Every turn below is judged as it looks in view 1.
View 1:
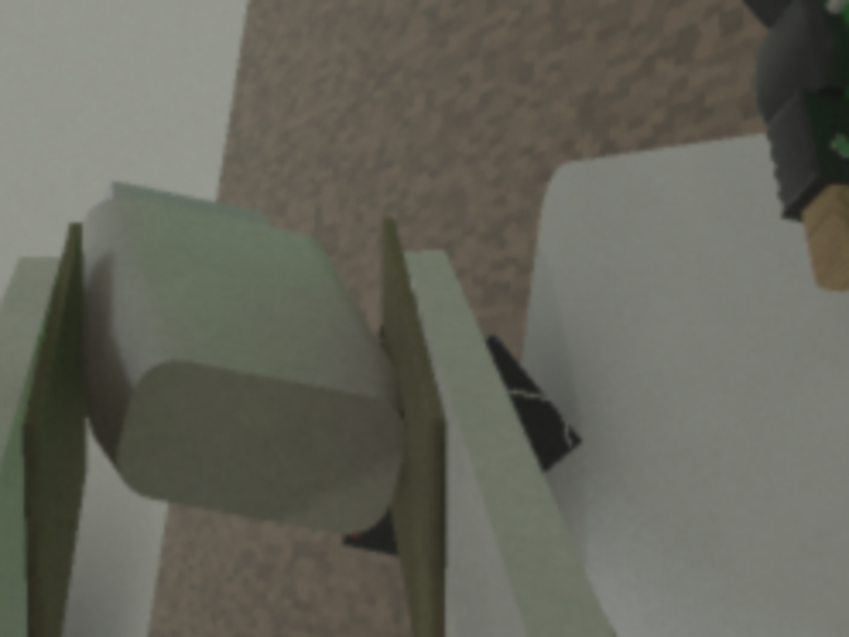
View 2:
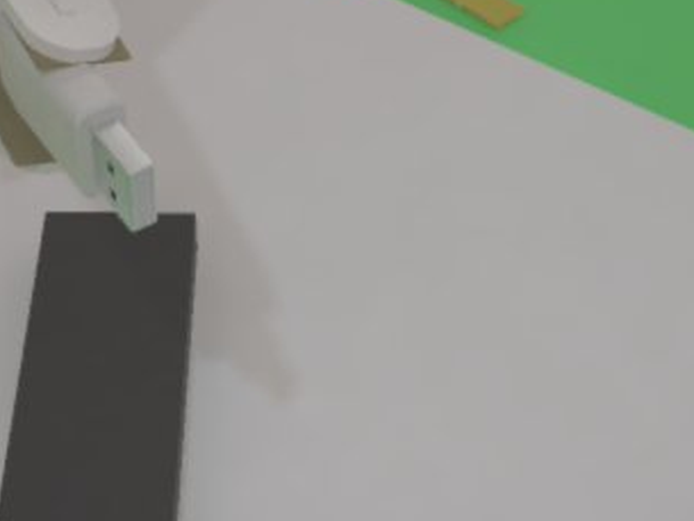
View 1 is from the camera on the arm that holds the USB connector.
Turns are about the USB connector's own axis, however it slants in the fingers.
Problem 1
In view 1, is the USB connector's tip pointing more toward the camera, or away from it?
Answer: away

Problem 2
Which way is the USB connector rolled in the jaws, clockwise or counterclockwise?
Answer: clockwise

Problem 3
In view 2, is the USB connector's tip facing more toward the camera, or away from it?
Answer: toward

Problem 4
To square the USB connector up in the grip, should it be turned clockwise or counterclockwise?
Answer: counterclockwise
